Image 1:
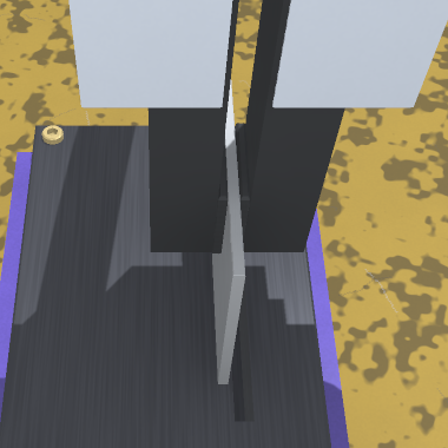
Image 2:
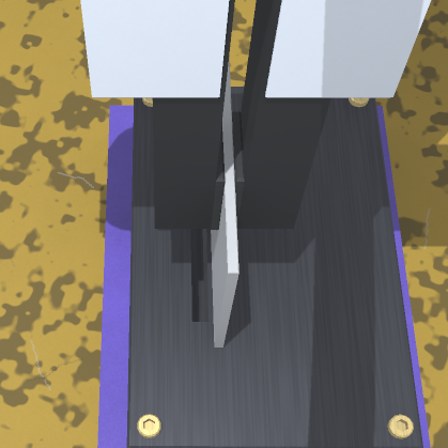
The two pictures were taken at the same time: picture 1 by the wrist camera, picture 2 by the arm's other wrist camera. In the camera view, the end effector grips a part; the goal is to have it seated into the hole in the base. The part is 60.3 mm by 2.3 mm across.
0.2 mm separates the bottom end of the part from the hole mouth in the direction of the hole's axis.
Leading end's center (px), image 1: (217, 280)
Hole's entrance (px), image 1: (237, 308)
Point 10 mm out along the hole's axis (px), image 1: (242, 280)
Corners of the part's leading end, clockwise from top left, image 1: (209, 193), (217, 193), (227, 383), (217, 383)
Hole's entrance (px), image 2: (198, 220)
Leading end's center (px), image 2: (215, 246)
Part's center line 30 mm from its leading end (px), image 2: (225, 172)
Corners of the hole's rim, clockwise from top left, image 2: (189, 130), (204, 130), (208, 321), (192, 321)
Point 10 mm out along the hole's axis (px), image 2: (200, 197)
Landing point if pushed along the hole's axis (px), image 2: (215, 247)
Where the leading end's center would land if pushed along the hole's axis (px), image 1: (217, 281)
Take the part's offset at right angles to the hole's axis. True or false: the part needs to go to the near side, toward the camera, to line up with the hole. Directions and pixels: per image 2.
False
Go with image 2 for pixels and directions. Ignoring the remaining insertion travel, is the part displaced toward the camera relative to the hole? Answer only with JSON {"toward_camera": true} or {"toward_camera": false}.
{"toward_camera": true}
